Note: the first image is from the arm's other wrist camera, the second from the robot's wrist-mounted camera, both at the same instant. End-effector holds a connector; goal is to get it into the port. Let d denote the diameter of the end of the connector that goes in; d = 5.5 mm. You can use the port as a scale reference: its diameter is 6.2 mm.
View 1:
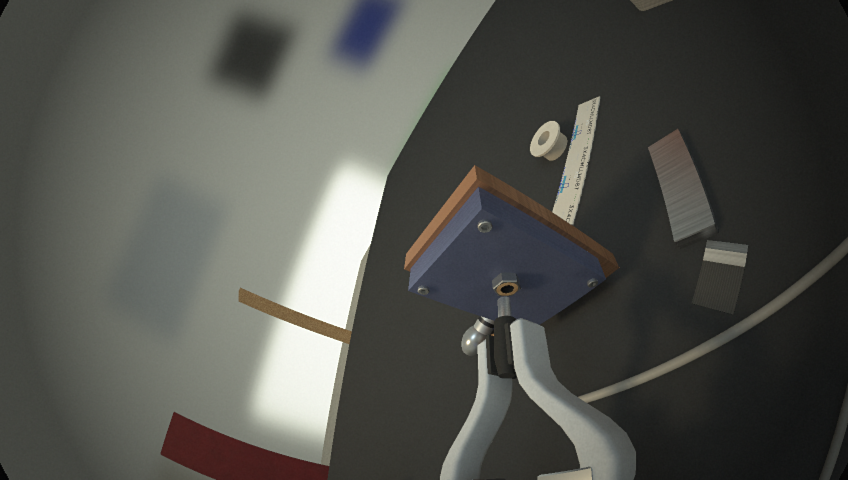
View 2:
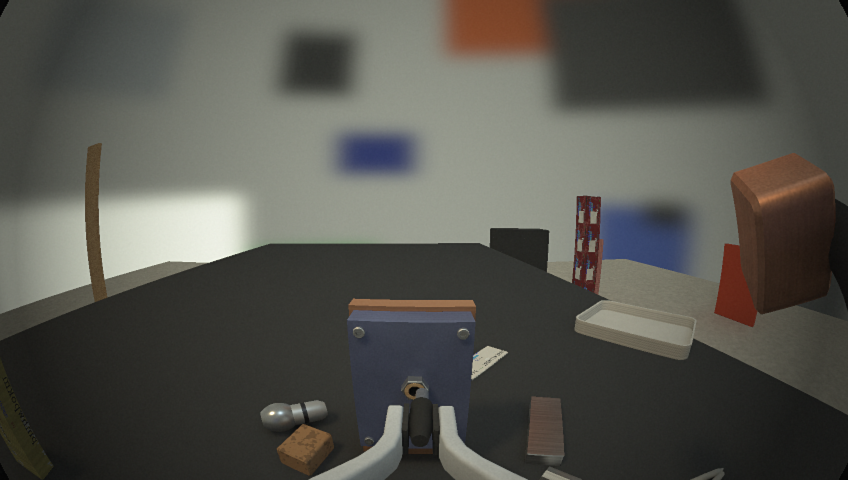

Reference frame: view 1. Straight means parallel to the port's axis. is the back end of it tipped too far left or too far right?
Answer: left
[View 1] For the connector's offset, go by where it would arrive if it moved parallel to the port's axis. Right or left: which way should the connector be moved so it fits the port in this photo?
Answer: right
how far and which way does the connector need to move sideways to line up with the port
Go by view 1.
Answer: 1.9 mm right
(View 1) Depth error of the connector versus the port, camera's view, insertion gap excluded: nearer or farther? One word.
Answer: nearer
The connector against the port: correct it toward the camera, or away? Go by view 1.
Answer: away
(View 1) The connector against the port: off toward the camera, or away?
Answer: toward the camera
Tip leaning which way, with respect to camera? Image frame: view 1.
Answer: Away from the camera.
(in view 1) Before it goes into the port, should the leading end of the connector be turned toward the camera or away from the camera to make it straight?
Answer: toward
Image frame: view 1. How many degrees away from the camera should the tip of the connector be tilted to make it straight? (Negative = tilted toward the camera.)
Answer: -2°
